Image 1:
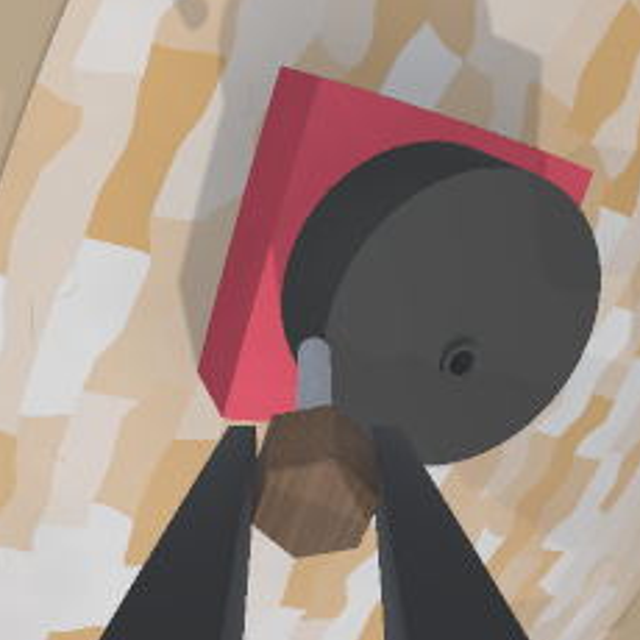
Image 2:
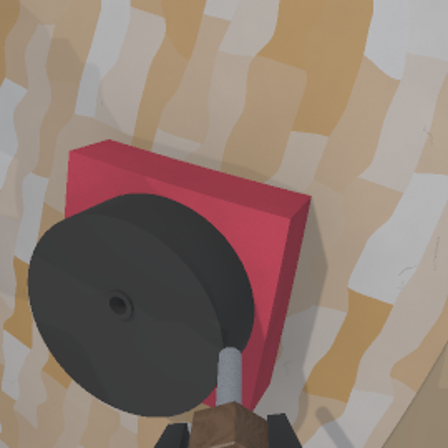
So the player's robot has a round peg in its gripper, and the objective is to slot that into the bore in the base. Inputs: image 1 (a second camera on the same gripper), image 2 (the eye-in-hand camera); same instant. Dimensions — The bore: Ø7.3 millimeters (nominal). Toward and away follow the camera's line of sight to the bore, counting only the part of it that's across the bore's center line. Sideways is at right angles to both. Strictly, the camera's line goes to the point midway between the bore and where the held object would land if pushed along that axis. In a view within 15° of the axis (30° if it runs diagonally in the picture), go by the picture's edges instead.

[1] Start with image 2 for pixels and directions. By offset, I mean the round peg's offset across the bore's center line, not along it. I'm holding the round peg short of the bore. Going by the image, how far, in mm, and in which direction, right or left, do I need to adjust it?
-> 38.0 mm, left
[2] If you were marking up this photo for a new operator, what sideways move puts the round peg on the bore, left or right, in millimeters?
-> Left, 38.0 mm
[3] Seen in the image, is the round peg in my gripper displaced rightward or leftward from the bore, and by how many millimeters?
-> Rightward, 38.0 mm
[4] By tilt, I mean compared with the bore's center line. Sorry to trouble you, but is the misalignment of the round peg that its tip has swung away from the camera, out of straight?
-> Yes
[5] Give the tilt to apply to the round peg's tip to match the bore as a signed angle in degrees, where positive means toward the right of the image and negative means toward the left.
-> +15°
